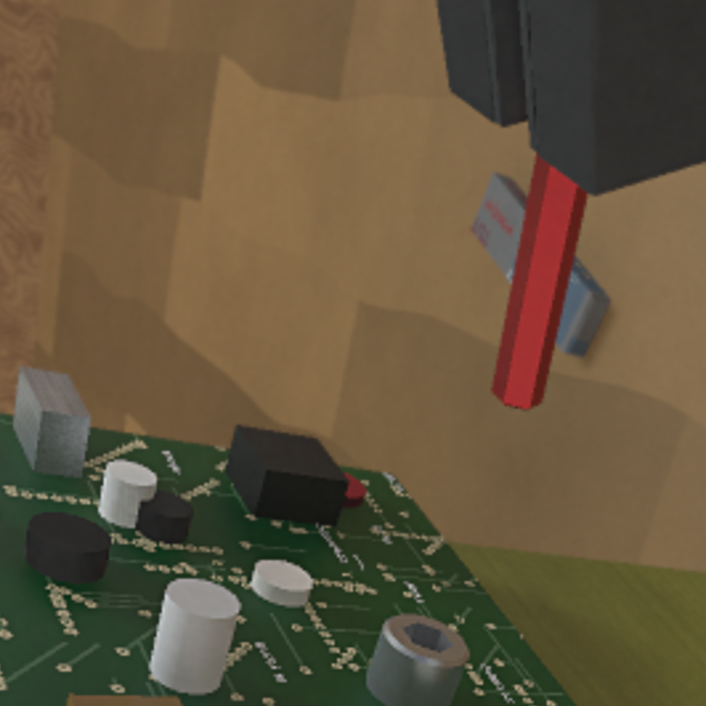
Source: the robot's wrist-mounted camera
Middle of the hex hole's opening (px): (428, 637)
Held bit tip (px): (516, 400)
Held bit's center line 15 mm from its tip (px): (556, 204)
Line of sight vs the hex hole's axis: 62 degrees

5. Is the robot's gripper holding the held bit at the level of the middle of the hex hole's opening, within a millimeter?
No
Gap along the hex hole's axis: 23 mm
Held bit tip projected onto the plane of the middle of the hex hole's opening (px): (428, 637)
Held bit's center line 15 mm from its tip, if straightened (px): (586, 211)
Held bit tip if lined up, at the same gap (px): (515, 400)

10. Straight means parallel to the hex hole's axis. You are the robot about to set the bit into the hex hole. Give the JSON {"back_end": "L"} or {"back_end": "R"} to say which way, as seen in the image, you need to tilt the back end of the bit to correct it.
{"back_end": "R"}

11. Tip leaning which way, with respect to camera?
Away from the camera.

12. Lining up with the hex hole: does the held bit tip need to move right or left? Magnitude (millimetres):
0 mm

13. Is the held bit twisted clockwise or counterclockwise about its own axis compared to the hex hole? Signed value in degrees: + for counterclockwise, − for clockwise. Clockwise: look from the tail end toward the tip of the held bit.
1
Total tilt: 10 degrees
